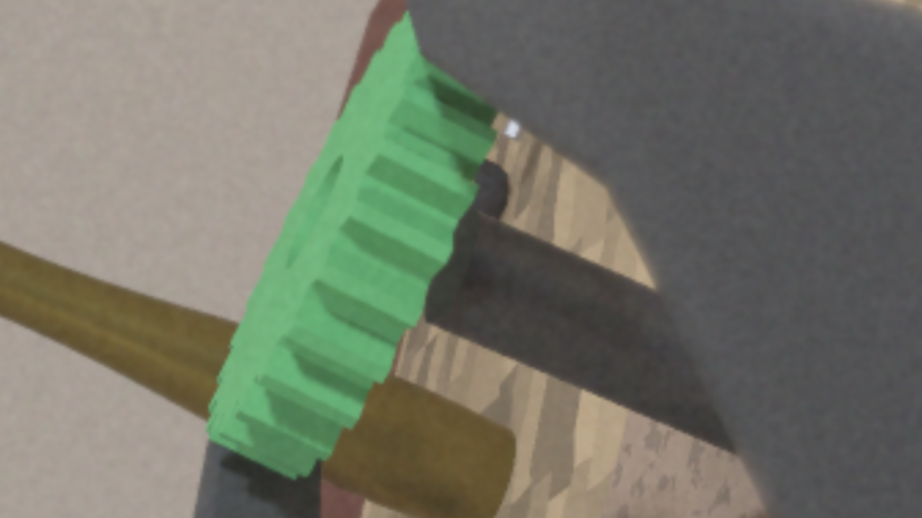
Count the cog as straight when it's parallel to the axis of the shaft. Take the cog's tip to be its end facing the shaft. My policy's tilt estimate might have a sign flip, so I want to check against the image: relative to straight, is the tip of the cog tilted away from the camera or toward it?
The tip is tilted toward the camera.

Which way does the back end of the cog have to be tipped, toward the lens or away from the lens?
Toward the lens

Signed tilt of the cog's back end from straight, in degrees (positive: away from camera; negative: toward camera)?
+2°

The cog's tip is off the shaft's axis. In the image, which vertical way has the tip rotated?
Down

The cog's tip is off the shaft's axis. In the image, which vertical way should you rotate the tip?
Up

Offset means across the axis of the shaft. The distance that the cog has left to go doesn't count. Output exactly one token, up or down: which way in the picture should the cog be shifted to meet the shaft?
up
